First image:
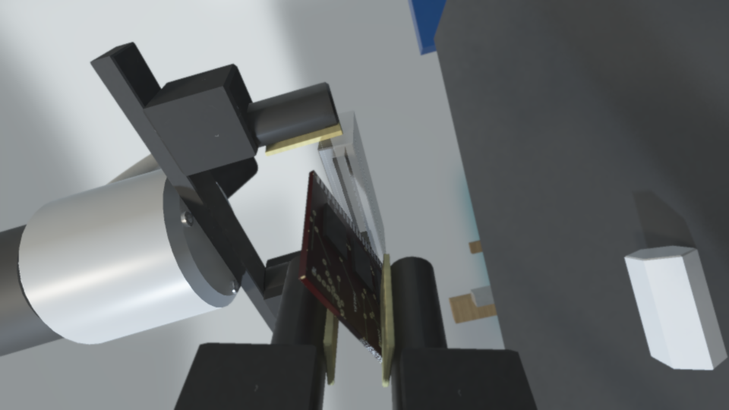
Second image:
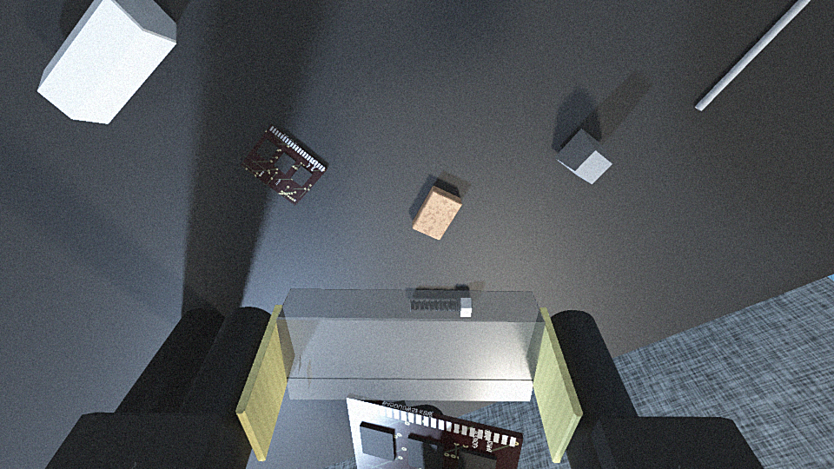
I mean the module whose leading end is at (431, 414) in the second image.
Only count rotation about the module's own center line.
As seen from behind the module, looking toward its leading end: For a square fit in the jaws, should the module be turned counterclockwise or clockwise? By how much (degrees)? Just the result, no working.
clockwise, 30 degrees
